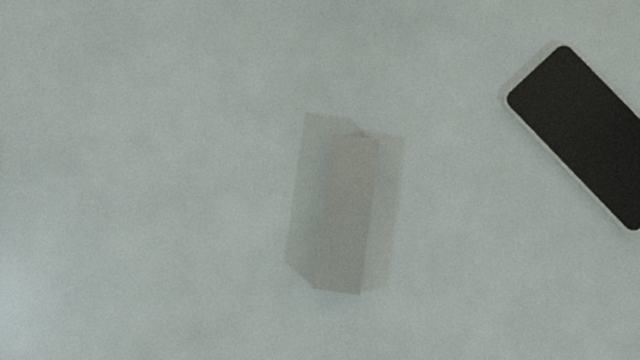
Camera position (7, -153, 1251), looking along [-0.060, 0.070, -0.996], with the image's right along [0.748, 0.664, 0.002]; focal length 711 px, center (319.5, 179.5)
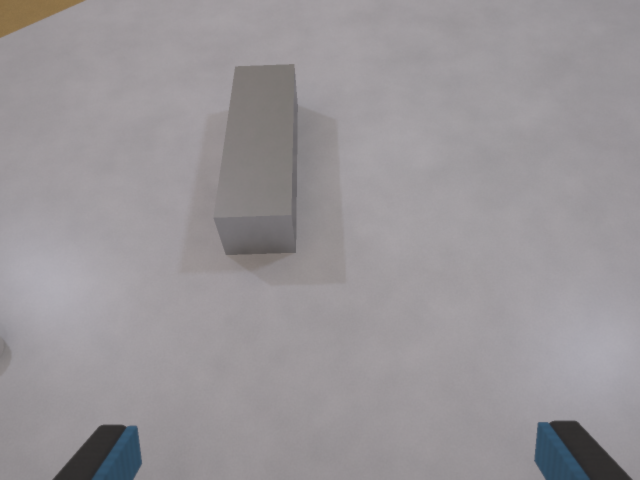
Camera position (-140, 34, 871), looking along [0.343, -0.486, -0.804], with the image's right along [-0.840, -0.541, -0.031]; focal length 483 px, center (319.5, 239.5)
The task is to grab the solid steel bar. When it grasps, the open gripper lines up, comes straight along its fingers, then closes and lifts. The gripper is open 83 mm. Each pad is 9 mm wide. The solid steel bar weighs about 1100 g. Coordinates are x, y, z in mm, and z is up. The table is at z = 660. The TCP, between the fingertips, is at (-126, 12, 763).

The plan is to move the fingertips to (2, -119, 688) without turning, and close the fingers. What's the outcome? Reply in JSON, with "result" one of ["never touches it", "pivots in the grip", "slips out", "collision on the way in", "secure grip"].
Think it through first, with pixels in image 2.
Open fingertips: (191, 141) and (339, 138)
Their height above the table: 28 mm
Way in: clear.
The fingers overlap it by 12 mm from their tips.
Width at the pads: 37 mm
Once gripped, the pads press on it head-on.
Weight: about 1100 g
Center of mass: (262, 151)
The pads can hold that.
Answer: {"result": "secure grip"}

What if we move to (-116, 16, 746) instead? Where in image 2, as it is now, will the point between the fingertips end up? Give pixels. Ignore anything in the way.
(293, 451)

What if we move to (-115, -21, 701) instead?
(359, 388)

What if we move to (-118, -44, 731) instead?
(406, 302)

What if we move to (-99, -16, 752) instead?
(307, 308)
